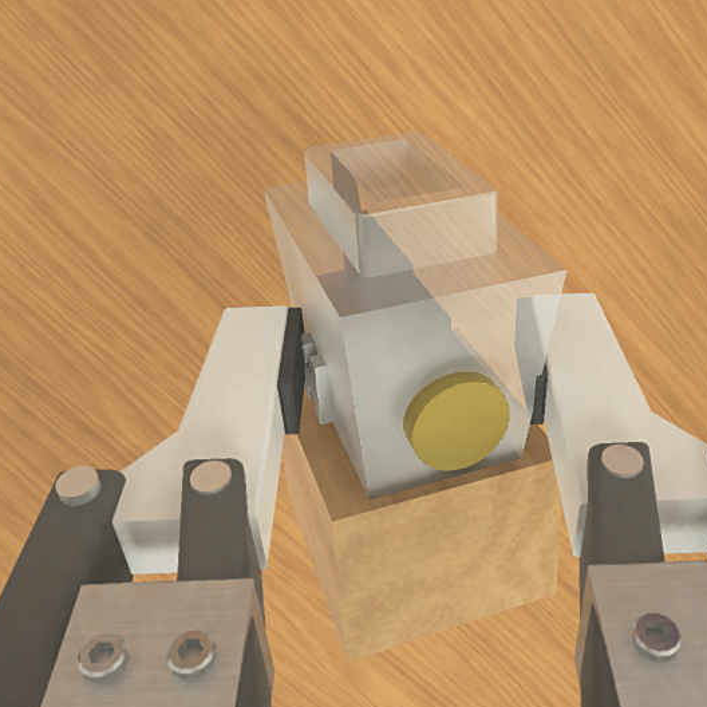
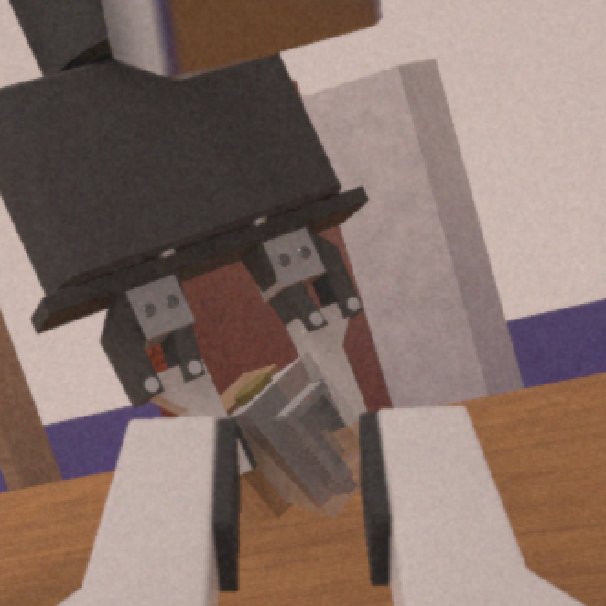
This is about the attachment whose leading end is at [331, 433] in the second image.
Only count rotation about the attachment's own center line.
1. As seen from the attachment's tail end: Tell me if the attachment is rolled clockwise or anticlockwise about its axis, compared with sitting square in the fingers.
clockwise
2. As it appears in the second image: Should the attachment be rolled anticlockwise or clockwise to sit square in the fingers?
clockwise
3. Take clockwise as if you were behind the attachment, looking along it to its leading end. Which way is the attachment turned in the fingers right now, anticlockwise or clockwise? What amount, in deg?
clockwise, 18.9°
